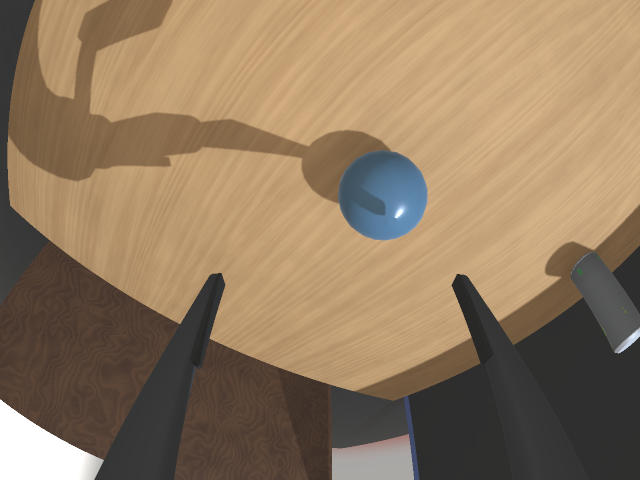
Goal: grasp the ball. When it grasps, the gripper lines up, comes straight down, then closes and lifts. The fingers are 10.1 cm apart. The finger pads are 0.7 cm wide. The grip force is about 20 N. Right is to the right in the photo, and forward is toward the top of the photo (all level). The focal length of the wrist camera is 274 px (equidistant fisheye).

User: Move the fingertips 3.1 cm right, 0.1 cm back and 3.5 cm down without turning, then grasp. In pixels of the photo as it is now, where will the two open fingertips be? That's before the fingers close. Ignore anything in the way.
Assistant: [300, 231] and [478, 233]

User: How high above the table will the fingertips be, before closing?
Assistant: 6.6 cm

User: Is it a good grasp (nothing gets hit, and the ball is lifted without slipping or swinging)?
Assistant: No
